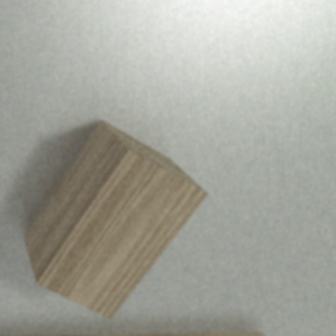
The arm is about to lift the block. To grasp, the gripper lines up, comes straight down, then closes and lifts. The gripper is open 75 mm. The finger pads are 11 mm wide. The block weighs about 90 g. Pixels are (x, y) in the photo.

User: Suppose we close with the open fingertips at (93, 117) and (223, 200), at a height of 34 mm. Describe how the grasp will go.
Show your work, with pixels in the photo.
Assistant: Way in: clear.
The fingers overlap it by 15 mm from their tips.
Width at the pads: 41 mm
Once gripped, the pads press on it head-on.
Weight: about 90 g
Center of mass: (106, 218), 35 mm horizontally from the middle of where it's gripped
The pads can hold that.
Answer: It's held firmly, and lifts cleanly.
